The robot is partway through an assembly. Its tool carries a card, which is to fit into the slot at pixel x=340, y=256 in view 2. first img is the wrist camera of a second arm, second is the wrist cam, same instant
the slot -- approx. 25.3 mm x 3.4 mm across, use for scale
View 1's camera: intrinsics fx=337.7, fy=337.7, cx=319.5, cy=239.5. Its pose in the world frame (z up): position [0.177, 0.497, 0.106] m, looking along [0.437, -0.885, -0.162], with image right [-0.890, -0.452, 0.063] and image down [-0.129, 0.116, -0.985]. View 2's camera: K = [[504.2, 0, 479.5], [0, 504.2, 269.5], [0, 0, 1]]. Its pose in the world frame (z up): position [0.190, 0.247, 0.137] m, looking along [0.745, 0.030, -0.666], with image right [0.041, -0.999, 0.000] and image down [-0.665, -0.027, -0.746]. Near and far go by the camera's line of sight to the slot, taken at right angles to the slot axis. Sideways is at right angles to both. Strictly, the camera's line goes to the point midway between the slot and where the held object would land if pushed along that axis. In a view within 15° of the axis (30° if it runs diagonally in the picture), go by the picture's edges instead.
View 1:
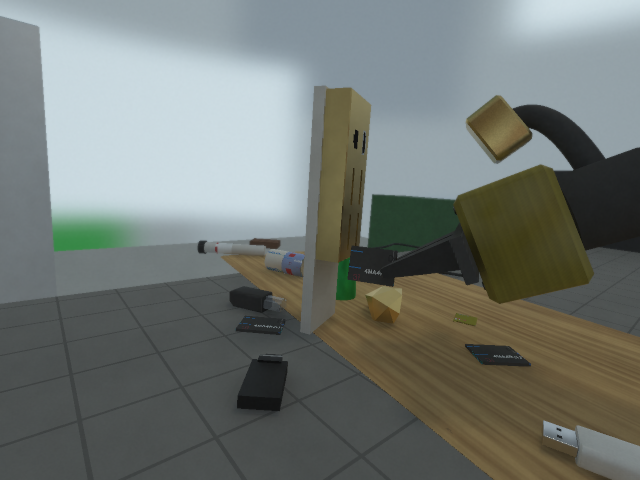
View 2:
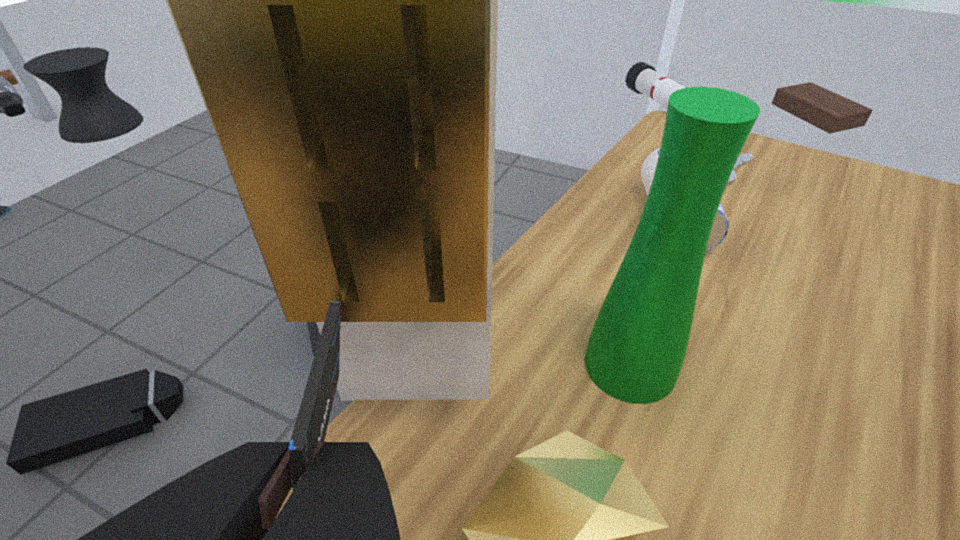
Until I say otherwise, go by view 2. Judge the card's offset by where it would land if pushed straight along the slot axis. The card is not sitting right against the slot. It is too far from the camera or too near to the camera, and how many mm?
Too far from the camera, by 20.6 mm.
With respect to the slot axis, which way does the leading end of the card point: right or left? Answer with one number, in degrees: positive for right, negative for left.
-1
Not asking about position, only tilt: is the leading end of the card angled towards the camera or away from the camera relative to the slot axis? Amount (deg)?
Away, 1°
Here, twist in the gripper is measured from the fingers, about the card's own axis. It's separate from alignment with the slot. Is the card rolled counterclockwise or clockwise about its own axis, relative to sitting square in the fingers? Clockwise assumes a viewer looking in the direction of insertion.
Clockwise
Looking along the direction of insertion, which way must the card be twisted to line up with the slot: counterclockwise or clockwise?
counterclockwise
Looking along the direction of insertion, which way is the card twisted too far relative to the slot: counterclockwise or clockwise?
clockwise
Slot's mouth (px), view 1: (348,232)
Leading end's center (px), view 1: (349,262)
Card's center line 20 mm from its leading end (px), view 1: (377,266)
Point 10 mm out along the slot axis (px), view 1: (362,233)
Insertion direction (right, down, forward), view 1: [-0.91, -0.12, 0.40]
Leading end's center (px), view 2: (335,340)
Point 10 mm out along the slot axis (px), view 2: (328,292)
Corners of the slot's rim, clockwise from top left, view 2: (317,201), (336,201), (359,302), (343,302)
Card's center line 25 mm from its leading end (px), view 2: (307,448)
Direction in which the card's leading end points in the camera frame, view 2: [-0.02, -0.65, 0.76]
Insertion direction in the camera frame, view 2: [0.00, -0.67, 0.75]
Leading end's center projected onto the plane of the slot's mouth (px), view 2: (338,327)
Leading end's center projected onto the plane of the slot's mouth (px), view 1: (344,261)
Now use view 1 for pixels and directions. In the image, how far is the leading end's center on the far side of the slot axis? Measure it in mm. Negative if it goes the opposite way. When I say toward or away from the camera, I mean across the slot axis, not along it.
-0.2
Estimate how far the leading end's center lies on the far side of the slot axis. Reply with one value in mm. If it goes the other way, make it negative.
-0.2
